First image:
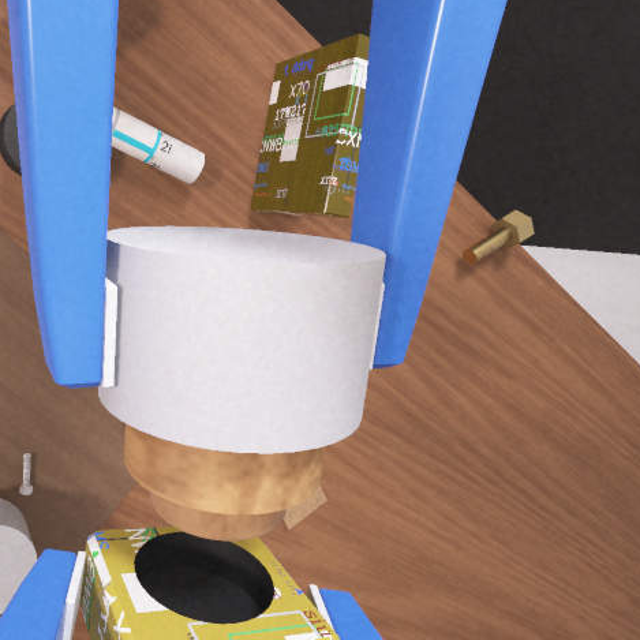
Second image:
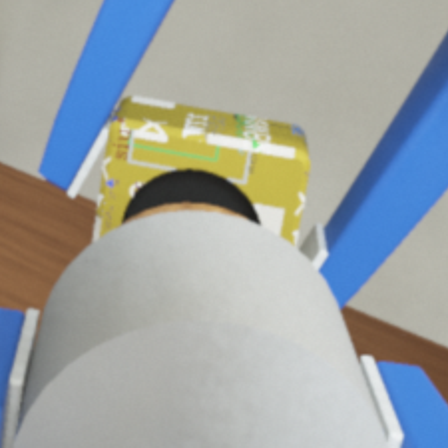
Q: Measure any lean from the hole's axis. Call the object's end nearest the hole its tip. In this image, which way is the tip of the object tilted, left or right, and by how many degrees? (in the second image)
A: Left, 5.8 degrees
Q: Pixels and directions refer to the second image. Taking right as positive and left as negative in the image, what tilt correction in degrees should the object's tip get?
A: 5.8°
